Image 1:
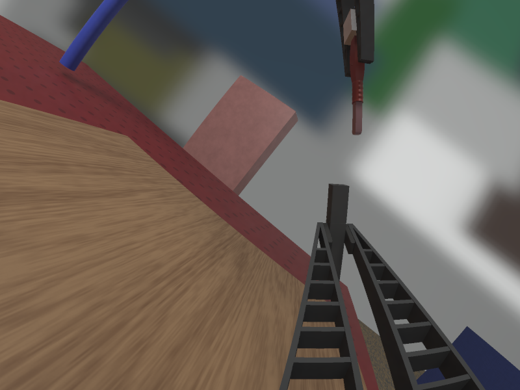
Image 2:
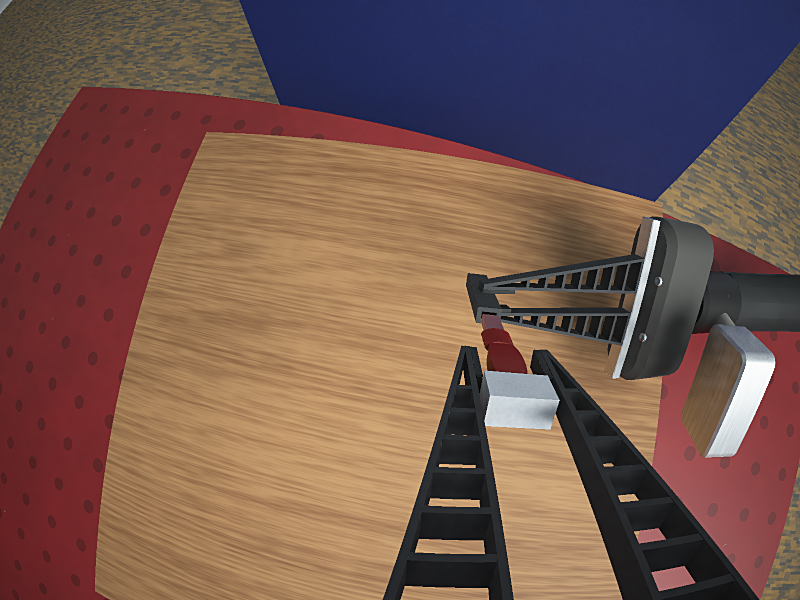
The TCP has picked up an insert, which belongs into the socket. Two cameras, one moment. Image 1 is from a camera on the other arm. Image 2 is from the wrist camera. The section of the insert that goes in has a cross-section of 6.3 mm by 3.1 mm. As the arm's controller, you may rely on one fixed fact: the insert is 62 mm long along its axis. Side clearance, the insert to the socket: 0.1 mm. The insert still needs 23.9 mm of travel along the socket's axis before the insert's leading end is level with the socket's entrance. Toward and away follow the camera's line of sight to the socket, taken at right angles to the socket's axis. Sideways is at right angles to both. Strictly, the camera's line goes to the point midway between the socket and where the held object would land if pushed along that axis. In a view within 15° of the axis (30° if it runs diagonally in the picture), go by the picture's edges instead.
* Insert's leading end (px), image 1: (356, 134)
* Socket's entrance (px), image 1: (338, 184)
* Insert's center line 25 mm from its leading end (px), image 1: (357, 84)
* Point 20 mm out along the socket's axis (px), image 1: (340, 140)
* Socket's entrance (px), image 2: (488, 316)
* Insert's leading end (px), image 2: (489, 318)
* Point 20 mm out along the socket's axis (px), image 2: (495, 335)
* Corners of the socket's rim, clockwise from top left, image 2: (482, 311), (496, 313), (495, 320), (480, 318)
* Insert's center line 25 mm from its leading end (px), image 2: (499, 347)
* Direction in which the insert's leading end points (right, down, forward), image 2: [0.06, -0.35, 0.94]
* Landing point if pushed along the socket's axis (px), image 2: (482, 296)
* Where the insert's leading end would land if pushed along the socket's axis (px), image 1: (354, 185)
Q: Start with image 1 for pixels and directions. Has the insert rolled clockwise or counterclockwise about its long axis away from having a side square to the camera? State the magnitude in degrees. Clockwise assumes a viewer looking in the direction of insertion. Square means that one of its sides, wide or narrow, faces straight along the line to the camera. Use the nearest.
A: Can't tell exactly from this view: probably between 1° counterclockwise and 37° counterclockwise. I'd look again from closer, or from another side.
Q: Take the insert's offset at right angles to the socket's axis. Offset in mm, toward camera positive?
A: -6.4 mm
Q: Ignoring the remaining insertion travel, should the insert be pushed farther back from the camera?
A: No.
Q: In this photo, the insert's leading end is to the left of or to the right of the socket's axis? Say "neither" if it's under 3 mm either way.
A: Right
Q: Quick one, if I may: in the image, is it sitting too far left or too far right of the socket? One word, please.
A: right
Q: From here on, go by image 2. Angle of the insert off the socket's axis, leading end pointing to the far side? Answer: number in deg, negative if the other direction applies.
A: 0
